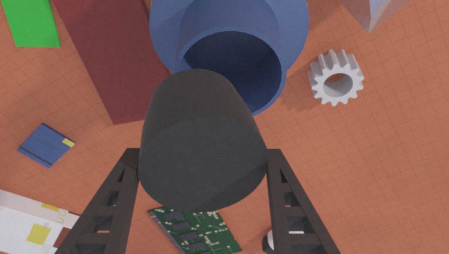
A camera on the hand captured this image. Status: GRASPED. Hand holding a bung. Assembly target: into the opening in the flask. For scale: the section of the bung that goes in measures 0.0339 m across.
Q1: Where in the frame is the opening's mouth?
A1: (230, 77)
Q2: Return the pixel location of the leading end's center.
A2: (194, 106)
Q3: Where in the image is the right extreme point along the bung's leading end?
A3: (238, 104)
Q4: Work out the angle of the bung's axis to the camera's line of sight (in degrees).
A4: 36.4
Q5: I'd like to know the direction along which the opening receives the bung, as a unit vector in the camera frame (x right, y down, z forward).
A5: [0.00, -0.65, 0.76]
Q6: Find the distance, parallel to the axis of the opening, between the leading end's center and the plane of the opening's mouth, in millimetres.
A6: 12 mm
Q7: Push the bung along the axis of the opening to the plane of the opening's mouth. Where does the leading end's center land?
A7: (196, 85)
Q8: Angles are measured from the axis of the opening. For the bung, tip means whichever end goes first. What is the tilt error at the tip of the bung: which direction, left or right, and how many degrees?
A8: Left, 8.0°
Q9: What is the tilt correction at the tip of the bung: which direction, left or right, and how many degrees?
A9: Right, 8.0°
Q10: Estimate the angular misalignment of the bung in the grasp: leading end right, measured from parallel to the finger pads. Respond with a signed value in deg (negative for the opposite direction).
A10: -8.1
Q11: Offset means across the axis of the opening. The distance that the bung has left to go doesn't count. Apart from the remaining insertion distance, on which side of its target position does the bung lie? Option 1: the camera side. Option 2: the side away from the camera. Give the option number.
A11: 2
